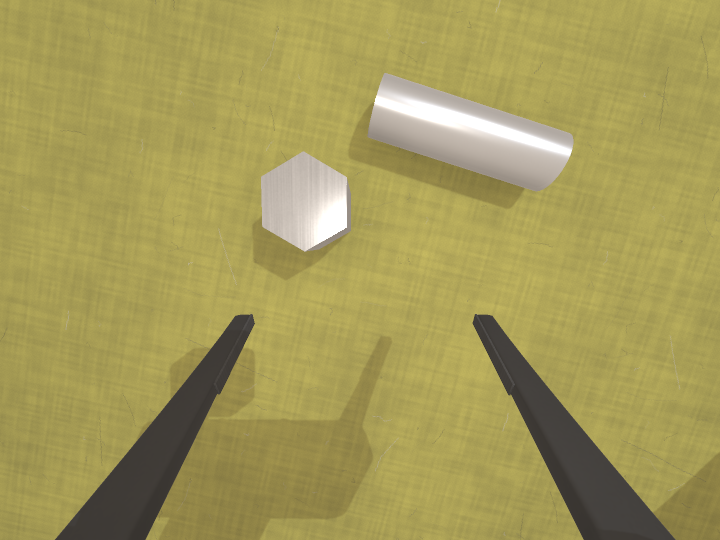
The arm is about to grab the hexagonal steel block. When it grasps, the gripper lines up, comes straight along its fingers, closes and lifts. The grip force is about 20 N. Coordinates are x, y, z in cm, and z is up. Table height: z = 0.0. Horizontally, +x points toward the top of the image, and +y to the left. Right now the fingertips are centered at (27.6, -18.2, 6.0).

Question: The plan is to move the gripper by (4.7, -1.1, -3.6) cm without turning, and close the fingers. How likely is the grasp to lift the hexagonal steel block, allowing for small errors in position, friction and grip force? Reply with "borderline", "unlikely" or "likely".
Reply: unlikely

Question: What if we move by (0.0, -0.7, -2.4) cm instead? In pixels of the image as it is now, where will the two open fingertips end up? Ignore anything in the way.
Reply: (292, 303) and (469, 303)

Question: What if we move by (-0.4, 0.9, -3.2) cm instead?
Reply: (261, 308) and (426, 308)
